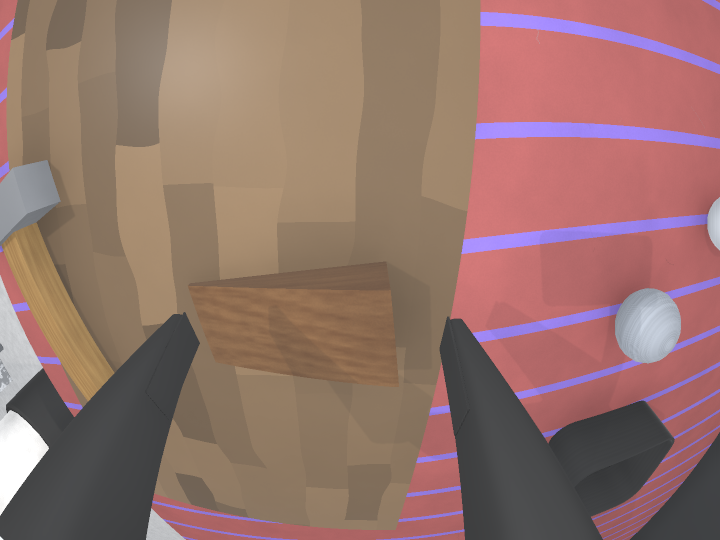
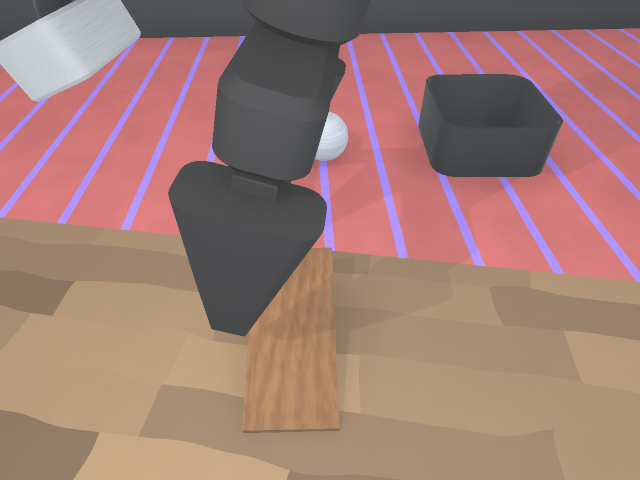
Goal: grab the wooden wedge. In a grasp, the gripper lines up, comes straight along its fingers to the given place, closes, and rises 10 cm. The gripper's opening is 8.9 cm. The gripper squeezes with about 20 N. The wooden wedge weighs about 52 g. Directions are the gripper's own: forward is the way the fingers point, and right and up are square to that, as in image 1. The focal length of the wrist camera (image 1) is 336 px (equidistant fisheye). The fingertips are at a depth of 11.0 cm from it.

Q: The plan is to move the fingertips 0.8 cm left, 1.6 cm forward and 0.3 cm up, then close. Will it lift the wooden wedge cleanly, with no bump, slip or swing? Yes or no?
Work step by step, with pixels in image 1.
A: Open fingertips: (188, 292) and (415, 295)
Their height above the table: 3.7 cm
Way in: clear.
Between the pads: nothing. They close 0.4 cm short of it.
Answer: No

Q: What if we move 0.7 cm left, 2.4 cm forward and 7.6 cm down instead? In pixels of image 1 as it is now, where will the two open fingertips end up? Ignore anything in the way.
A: (242, 386) and (399, 392)

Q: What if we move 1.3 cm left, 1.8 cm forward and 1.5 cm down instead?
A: (192, 320) and (397, 325)

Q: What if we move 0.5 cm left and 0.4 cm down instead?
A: (185, 334) and (428, 341)
